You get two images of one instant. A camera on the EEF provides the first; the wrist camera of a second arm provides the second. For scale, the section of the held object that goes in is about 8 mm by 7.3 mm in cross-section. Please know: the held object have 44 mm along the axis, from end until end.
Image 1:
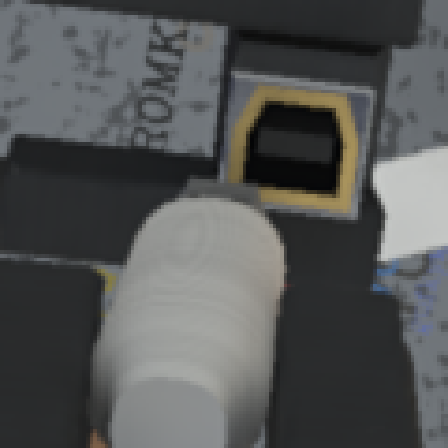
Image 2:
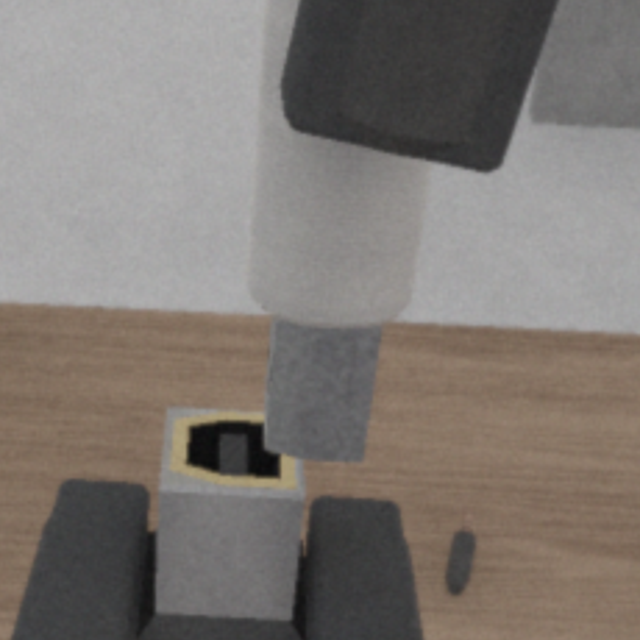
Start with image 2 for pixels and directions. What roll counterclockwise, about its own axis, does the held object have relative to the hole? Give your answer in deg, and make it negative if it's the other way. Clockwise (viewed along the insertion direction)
+1

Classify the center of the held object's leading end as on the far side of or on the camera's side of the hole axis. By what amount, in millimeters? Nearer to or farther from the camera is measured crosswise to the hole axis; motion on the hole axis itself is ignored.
5.1 mm to the camera's side

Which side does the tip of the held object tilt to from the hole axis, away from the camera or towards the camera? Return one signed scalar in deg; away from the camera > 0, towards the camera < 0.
0

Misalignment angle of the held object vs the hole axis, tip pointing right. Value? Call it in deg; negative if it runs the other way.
0
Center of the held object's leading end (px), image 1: (219, 222)
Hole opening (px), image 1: (294, 147)
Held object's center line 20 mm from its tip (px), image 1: (200, 302)
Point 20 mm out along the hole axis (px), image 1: (285, 216)
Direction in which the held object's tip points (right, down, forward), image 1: [0.08, -0.39, 0.92]
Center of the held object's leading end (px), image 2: (311, 433)
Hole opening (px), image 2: (233, 448)
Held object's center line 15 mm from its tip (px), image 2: (332, 251)
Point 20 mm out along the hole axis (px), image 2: (249, 217)
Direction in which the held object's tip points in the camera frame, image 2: [-0.06, 0.76, 0.65]
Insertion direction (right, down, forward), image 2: [-0.06, 0.76, 0.65]
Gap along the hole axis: 5.3 mm
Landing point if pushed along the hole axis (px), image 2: (305, 490)
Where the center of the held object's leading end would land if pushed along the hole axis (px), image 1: (224, 204)
